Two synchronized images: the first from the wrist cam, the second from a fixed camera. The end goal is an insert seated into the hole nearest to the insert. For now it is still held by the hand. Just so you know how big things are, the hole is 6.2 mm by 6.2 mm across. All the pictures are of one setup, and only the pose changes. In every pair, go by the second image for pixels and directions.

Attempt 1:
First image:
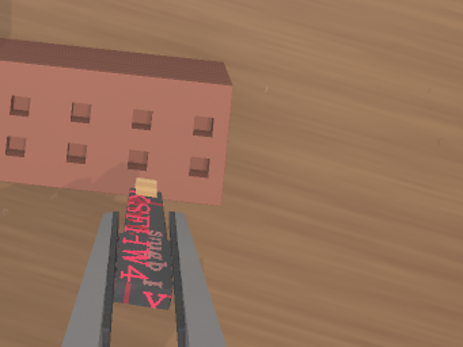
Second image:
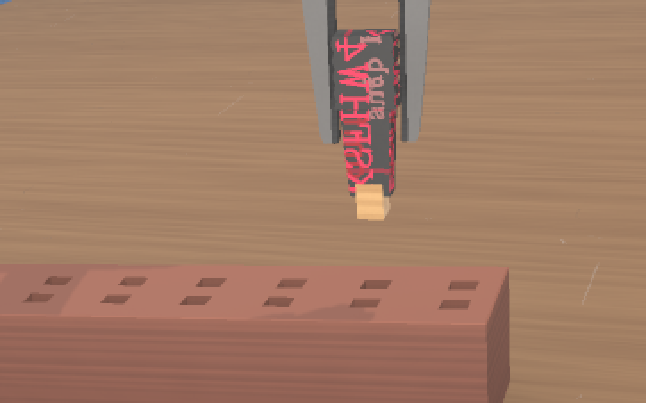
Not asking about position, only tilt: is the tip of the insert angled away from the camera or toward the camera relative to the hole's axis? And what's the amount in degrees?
5.8° away
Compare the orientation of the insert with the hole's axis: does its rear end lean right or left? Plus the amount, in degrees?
0.5° left
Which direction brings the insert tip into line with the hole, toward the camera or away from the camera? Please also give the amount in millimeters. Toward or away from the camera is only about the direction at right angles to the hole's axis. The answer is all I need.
0.6 mm toward
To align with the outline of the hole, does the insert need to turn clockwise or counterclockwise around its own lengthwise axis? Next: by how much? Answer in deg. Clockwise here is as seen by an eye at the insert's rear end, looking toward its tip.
2.6° counterclockwise
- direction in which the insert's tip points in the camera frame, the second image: [0.14, 0.88, 0.45]
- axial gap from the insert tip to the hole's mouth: 20.3 mm

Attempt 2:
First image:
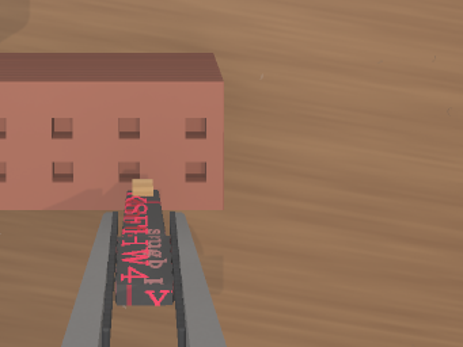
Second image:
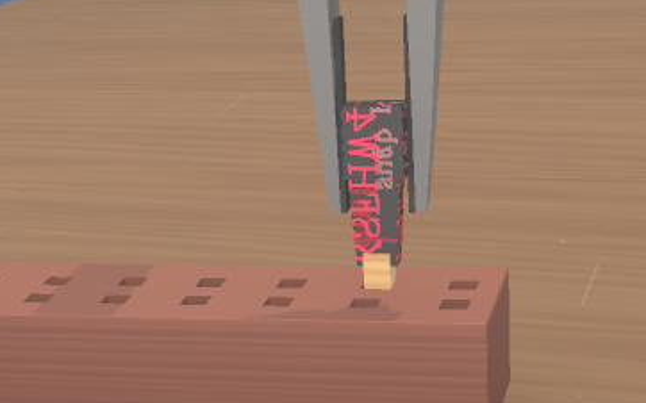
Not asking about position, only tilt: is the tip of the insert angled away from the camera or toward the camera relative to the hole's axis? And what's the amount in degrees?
2.9° away
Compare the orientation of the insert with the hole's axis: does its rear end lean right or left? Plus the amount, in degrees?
0.2° right
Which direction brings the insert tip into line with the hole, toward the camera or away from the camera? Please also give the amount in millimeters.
2.9 mm away
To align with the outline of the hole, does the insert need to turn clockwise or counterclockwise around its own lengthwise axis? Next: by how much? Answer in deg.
0.0°
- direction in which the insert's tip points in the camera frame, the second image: [0.12, 0.91, 0.41]
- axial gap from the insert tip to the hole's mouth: 5.2 mm

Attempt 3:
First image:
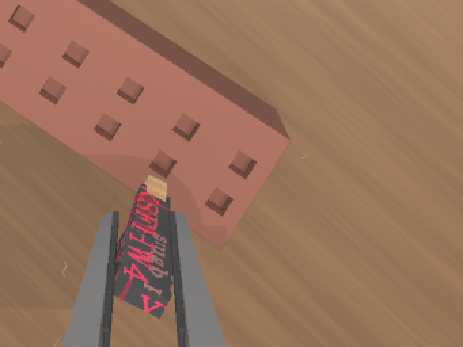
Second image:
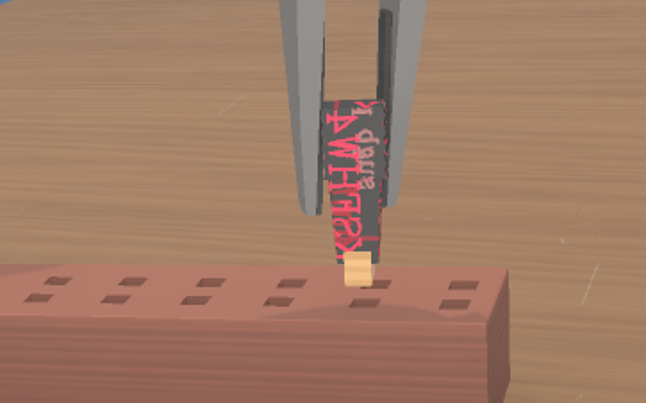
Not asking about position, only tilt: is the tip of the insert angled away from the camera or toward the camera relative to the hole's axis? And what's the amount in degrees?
7.9° away
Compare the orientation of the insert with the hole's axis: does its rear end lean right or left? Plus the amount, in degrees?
0.5° right
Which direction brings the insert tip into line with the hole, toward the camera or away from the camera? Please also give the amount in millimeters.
4.2 mm away
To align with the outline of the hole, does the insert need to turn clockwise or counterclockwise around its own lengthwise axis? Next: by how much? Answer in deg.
6.8° clockwise
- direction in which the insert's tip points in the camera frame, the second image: [0.13, 0.87, 0.48]
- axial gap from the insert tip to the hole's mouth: 6.9 mm

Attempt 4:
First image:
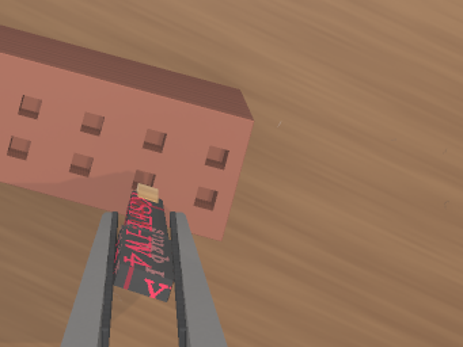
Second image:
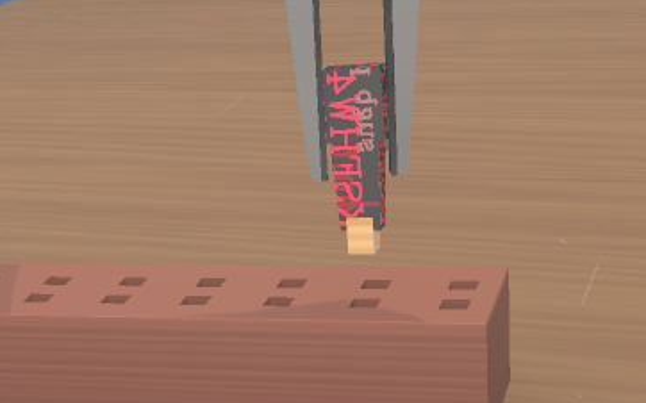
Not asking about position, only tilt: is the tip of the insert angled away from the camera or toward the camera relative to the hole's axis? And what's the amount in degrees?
2.6° toward
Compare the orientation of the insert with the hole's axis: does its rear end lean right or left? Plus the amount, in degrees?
0.8° left
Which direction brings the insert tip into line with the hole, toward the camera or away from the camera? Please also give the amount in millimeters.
1.9 mm toward
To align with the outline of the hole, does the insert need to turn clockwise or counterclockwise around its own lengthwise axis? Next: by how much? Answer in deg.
1.8° counterclockwise
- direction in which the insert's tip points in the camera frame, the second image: [0.12, 0.94, 0.31]
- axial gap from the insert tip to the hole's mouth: 11.6 mm
